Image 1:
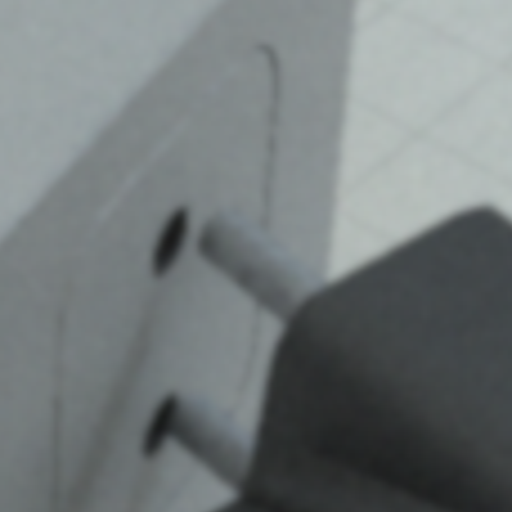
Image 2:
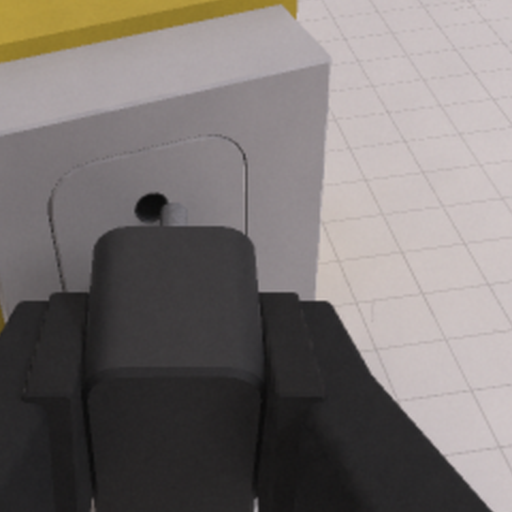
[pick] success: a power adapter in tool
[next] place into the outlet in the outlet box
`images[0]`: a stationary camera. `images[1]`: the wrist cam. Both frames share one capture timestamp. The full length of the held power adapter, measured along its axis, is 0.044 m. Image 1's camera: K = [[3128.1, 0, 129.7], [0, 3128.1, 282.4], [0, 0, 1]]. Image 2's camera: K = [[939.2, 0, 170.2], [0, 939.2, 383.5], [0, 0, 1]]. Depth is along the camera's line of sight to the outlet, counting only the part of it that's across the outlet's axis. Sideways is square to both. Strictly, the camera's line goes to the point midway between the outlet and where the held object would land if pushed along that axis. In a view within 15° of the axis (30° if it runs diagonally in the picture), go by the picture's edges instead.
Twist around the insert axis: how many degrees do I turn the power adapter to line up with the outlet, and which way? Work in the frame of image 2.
2.8°, counterclockwise

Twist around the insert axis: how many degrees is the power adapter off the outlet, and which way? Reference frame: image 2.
2.8°, clockwise

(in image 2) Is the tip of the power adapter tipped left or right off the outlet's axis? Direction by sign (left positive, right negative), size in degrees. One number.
-18.5

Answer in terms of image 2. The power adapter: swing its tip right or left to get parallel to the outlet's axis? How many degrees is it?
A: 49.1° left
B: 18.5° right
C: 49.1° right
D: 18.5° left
D
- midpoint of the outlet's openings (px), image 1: (165, 336)
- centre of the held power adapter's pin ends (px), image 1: (198, 322)
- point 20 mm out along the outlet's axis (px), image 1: (405, 436)
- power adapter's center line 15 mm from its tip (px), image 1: (337, 439)
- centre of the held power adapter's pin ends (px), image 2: (174, 256)
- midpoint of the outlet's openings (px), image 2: (155, 255)
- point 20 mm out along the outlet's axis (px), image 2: (195, 331)
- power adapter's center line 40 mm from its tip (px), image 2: (174, 450)
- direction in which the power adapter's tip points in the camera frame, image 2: [0.00, -0.76, 0.65]
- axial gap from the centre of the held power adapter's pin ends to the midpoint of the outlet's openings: 1.4 mm
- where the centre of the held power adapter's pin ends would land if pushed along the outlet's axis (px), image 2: (171, 251)
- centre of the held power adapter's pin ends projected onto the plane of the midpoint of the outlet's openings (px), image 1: (183, 316)

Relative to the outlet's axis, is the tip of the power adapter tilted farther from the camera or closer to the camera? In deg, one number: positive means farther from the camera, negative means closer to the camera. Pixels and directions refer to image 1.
10.5
